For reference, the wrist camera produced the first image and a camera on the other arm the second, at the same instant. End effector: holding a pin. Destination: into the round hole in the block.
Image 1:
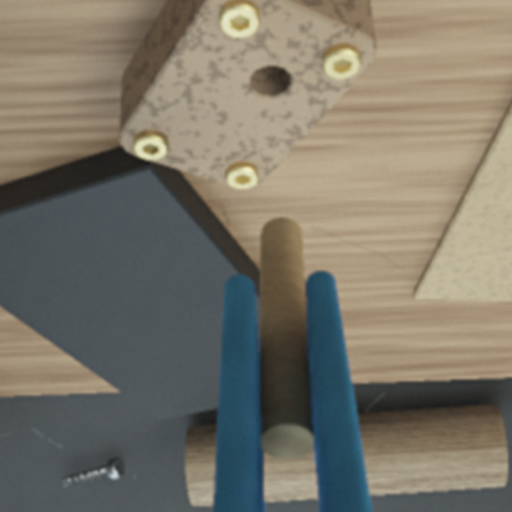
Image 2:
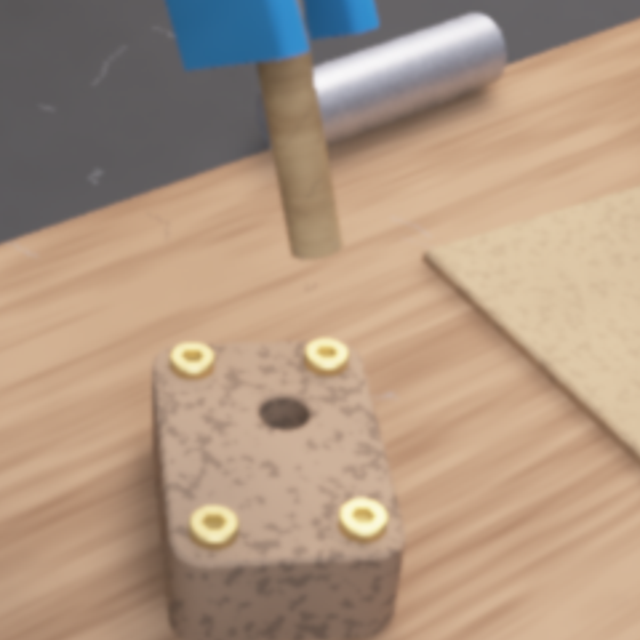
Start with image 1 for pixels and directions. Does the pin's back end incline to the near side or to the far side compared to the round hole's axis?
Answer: near side
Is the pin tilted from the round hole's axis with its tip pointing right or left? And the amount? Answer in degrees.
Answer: 1 deg right
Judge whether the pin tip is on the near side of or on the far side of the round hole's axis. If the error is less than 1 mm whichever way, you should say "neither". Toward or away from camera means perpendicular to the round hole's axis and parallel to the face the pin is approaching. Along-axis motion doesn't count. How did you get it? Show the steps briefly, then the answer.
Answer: Image 1: tip at (281, 234), round hole at (271, 82)
Image 2: tip at (316, 249), round hole at (284, 411)
Let g be the gap along the axis, d the offset away from image 1's camera, and s the offset to the right in image 1
s ≈ 0.3 mm
In image 1 it looks 22.8 mm out along the axis: 0.72 g + 0.69 d = 22.8
In image 2 it looks 20.3 mm out along the axis: 0.76 g - 0.47 d + 0.44 s = 20.3
Solving: g = 28.5 mm, d = 3.3 mm
So: far side
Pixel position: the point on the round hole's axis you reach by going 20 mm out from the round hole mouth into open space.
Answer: (276, 178)
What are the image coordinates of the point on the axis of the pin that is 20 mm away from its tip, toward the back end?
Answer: (283, 319)
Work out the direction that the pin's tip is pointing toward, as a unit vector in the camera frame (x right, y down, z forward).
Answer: [0.00, -0.68, 0.73]
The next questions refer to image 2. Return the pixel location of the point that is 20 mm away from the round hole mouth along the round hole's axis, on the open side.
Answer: (293, 292)
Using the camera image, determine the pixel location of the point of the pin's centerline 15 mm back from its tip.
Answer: (296, 133)
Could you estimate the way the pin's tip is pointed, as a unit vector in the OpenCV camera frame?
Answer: [0.15, 0.87, 0.46]
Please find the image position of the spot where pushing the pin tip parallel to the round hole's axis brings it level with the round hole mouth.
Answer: (301, 423)
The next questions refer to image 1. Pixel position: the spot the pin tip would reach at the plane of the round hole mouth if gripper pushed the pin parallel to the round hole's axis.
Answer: (273, 96)
